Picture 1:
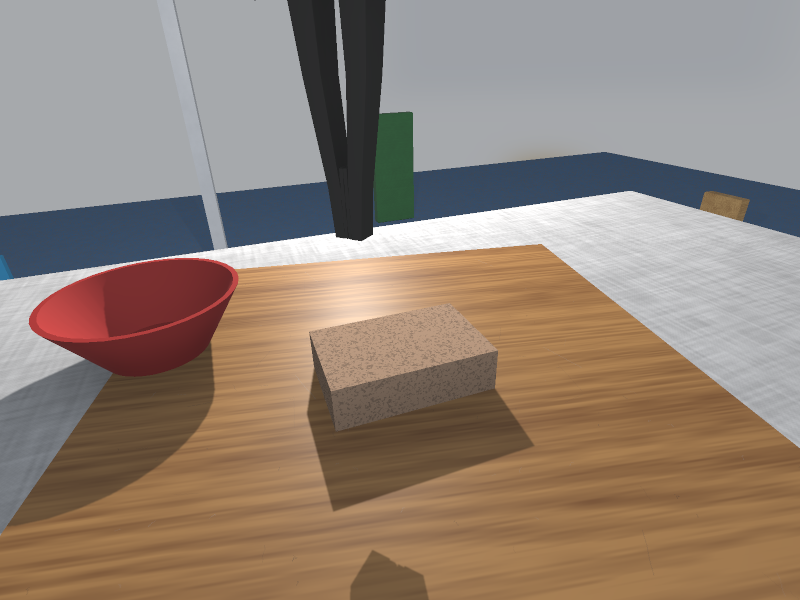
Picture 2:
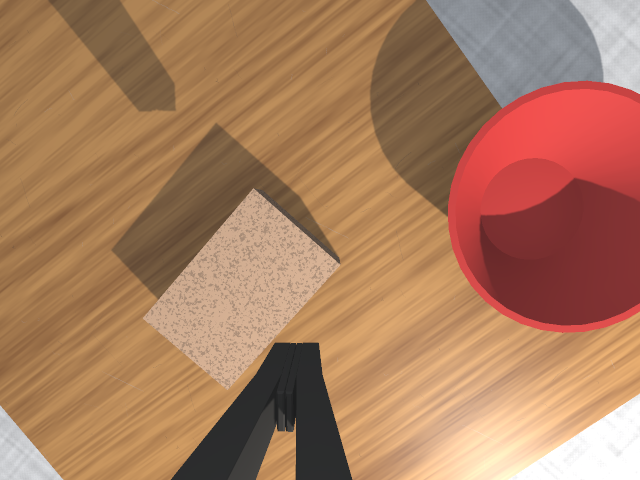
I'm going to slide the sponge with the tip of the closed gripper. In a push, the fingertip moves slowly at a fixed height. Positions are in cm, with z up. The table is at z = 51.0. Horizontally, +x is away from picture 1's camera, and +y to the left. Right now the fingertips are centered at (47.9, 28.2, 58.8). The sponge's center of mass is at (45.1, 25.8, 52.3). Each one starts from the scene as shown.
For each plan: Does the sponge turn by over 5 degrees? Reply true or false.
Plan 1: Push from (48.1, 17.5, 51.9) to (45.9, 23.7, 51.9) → false
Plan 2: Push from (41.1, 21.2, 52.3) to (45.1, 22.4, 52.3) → true
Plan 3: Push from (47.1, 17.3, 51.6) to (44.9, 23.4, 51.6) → true
